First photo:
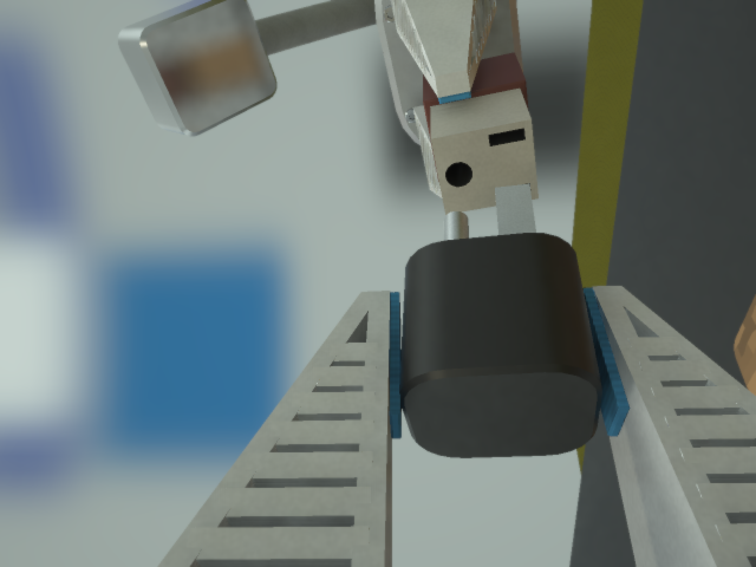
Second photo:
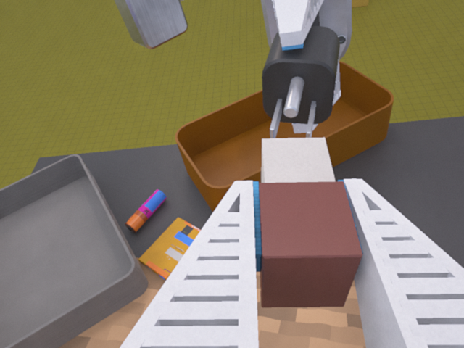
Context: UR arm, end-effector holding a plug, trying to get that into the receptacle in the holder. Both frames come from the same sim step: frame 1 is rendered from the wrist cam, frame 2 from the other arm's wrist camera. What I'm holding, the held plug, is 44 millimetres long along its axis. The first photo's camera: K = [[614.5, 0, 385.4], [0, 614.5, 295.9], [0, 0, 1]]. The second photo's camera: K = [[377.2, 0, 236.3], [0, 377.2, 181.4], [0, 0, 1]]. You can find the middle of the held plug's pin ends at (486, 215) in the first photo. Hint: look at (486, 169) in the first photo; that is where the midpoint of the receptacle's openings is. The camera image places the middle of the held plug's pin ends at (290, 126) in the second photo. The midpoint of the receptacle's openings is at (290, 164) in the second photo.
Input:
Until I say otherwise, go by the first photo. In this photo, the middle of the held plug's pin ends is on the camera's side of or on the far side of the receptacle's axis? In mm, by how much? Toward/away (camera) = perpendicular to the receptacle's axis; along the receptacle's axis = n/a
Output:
Far side, 1 mm
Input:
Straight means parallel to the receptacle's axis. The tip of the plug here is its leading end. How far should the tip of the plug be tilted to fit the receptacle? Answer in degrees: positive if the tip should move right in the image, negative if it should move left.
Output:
-4°
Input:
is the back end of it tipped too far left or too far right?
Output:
left
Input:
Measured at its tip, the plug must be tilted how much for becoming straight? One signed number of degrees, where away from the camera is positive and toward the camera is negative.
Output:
+13°
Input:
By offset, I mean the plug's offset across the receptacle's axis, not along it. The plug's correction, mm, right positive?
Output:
1 mm
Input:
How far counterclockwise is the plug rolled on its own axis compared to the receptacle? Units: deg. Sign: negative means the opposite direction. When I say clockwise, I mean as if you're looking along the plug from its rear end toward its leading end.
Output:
-3
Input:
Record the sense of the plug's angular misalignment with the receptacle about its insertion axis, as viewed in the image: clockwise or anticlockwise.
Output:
clockwise
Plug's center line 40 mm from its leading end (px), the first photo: (498, 395)
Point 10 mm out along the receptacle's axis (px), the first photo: (490, 191)
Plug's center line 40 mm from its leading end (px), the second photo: (304, 63)
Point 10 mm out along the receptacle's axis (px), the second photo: (288, 143)
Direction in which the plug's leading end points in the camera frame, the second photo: [-0.23, 0.74, -0.63]
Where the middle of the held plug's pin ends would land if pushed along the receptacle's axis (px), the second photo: (295, 160)
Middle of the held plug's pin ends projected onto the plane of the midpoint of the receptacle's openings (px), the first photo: (480, 176)
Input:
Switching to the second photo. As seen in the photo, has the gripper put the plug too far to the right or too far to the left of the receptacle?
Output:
It has put it too far to the right.
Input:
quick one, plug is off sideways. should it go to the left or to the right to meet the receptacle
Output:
to the left
